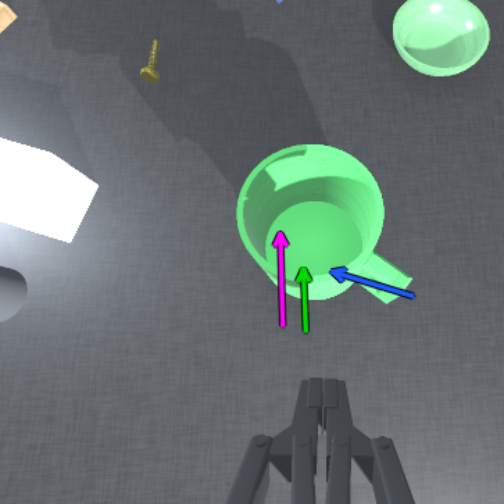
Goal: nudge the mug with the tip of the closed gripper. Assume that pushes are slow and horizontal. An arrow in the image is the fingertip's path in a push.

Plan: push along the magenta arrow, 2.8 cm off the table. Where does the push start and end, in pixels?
From (282, 325) to (280, 233)

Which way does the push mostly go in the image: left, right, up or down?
up

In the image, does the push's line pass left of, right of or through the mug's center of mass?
Left of it

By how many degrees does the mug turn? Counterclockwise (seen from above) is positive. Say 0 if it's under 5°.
-35
